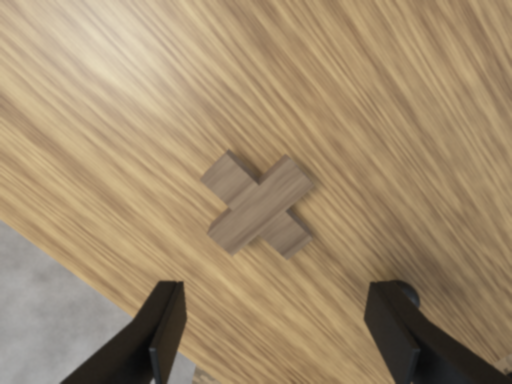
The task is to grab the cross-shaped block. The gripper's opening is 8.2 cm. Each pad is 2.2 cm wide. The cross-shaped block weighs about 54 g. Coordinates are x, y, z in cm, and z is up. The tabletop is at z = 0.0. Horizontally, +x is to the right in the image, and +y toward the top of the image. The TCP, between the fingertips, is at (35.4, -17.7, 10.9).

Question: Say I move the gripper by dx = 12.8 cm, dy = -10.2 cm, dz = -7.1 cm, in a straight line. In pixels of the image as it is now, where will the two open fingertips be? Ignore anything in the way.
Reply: (369, 337) and (466, 337)

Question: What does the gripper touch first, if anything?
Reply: Nothing

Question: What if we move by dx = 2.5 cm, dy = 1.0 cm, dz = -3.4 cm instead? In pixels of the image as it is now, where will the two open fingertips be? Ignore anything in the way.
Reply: (244, 242) and (388, 242)

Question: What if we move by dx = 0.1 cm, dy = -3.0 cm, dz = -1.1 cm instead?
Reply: (197, 330) and (351, 331)
